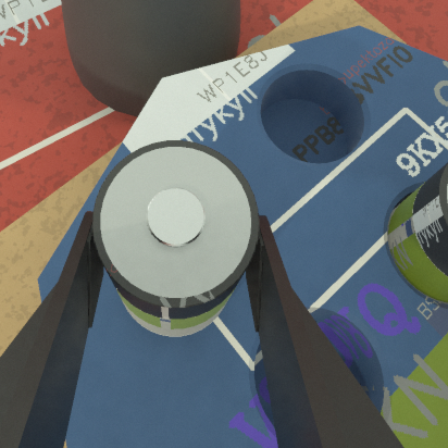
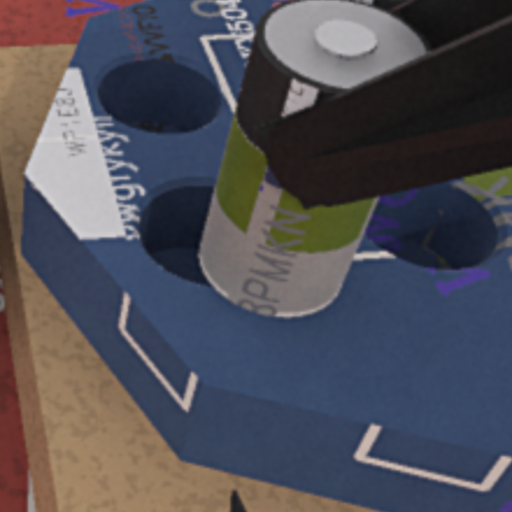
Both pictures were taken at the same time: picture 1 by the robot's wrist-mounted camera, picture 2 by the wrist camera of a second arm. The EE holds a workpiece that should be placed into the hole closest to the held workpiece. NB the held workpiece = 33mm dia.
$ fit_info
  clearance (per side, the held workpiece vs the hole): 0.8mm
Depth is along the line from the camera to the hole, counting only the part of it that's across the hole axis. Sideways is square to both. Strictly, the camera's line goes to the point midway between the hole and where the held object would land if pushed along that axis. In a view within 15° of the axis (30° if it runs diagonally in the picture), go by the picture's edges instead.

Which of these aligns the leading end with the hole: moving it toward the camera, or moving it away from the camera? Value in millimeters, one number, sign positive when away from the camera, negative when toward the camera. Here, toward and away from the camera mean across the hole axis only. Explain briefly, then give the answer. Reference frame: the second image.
The second image: leading end at [269, 264], hole at [210, 228]
The first image: leading end at [174, 273], hole at [187, 216]
Let g be the gap along the axis, d the offset away from the second image's camera, and s the offset to the right in the second image
s ≈ 15.4 mm
In the second image it looks -4.8 mm out along the axis: 0.73 g + 0.69 d - 0.03 s = -4.8
In the first image it looks -2.6 mm across the axis (right is positive): 0.96 d + 0.28 s = -2.6
Solving: g = 0.9 mm, d = -7.2 mm
Answer: 7.2
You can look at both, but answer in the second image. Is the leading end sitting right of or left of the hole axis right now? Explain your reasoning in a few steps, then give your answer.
Leading end at [269, 264], hole at [210, 228]
Gap along the axis ≈ 0.9 mm
Pushed straight in, it lands at [269, 266]
Its miss has a component of 66.5 px right
Scale that way ≈ 4.31 px/mm
Offset = 66.5 / 4.31 = 15.4 mm
Answer: Right
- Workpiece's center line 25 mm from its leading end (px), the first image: [175, 255]
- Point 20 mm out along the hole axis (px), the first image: [188, 197]
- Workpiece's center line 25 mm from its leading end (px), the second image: [296, 184]
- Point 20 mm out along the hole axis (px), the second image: [226, 166]
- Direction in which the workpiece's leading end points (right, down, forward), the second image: [-0.03, 0.69, 0.72]
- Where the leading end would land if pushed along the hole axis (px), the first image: [174, 274]
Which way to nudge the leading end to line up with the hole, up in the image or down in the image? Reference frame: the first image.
Up
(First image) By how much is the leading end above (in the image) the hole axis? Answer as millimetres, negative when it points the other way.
-16.6
